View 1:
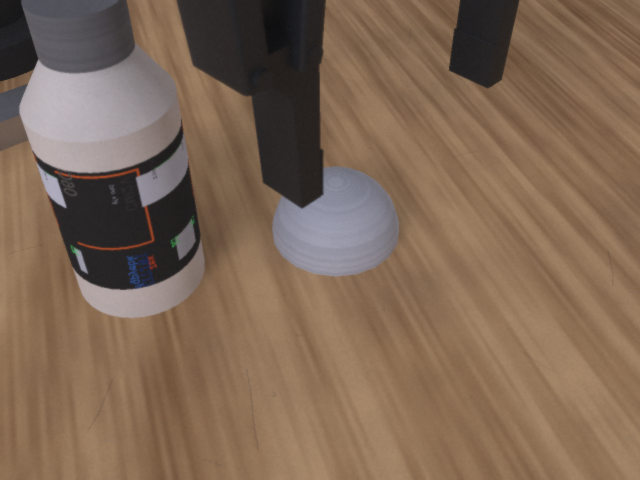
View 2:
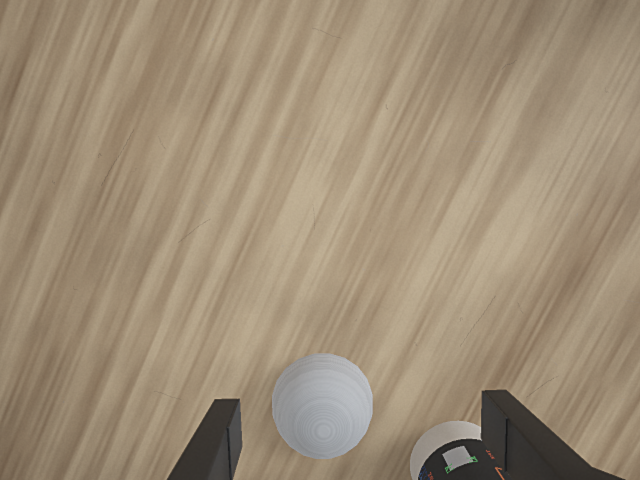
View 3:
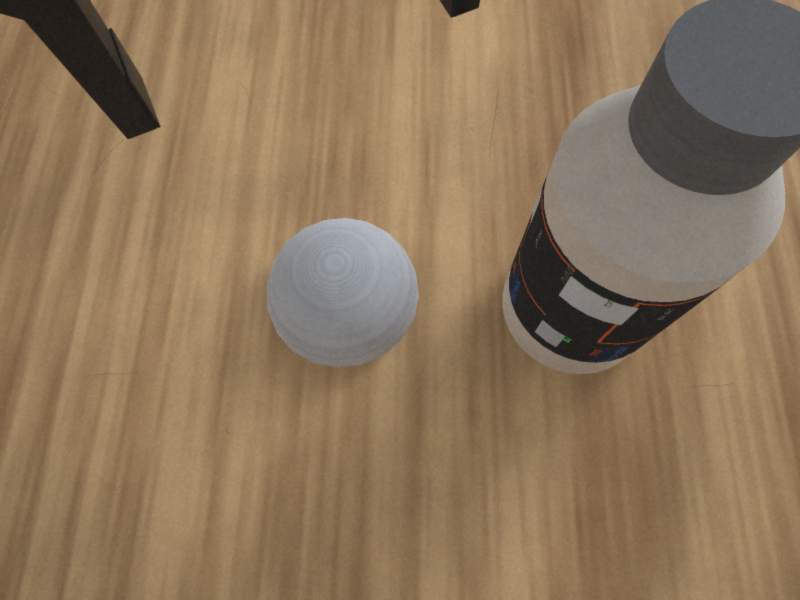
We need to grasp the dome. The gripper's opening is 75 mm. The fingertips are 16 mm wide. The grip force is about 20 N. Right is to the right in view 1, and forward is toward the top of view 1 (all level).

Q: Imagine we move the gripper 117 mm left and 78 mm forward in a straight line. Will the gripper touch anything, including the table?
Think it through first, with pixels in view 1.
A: Path of the gripper's tip: [392, 126] to [70, 9]
Height above the table: 73 mm to 73 mm
After 42 mm, a finger hits the bottle at [150, 122].
Answer: Yes.
